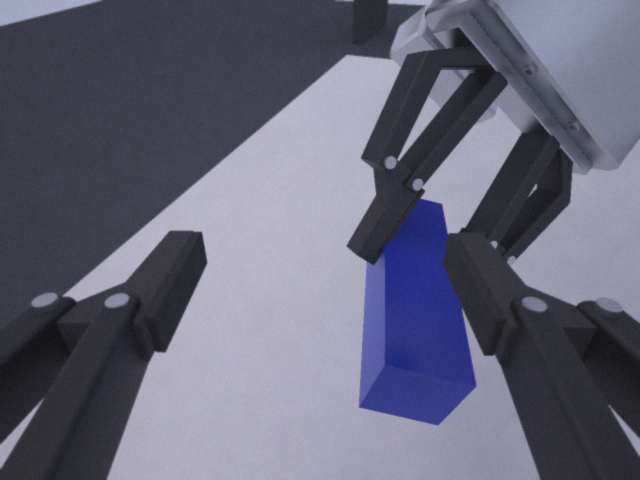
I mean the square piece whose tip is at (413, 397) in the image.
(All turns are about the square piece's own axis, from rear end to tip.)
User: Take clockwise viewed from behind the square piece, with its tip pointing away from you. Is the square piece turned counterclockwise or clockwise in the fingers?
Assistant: clockwise
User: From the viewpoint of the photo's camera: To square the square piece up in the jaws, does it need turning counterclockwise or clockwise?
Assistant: clockwise
